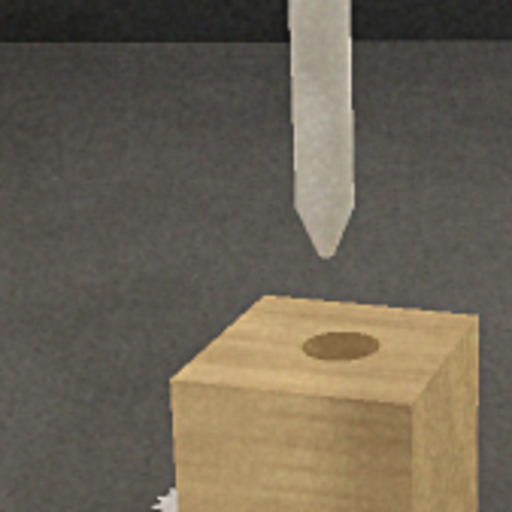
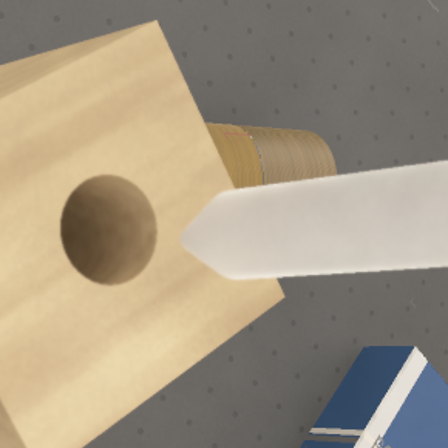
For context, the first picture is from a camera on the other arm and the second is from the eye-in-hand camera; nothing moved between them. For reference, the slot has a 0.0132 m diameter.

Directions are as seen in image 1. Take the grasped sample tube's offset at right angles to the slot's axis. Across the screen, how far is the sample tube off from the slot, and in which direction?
2 mm to the left
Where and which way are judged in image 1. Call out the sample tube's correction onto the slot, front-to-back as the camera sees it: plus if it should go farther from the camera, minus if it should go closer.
+1 mm
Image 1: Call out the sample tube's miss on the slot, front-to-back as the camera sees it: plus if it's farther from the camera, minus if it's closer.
-1 mm
